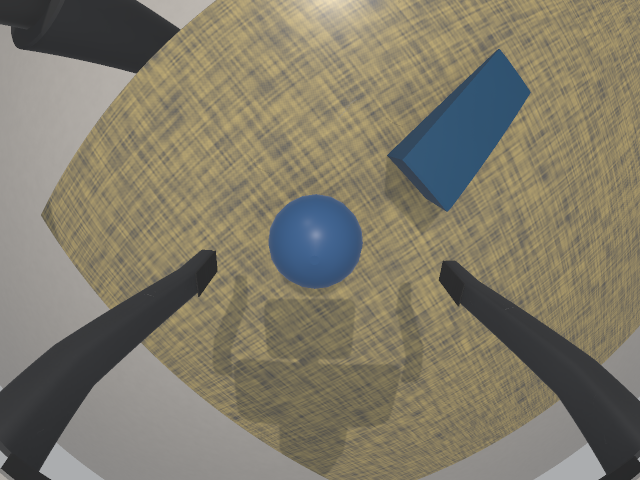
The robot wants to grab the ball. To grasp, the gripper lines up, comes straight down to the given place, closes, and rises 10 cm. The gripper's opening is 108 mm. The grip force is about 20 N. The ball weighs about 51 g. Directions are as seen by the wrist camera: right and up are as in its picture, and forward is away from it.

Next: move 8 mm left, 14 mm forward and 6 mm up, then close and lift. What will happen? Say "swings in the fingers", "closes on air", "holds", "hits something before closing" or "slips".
slips

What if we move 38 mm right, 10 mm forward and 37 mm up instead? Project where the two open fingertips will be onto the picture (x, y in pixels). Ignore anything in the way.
[298, 185] and [493, 200]

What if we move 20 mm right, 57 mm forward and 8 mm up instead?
[275, 242] and [435, 249]

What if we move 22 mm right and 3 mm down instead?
[262, 268] and [478, 275]

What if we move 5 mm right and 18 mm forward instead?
[236, 258] and [435, 267]

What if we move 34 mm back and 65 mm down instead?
[203, 419] and [456, 423]

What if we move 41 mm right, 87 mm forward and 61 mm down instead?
[309, 331] and [440, 331]

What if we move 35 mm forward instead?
[236, 256] and [418, 264]

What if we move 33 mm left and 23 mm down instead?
[159, 303] and [373, 318]
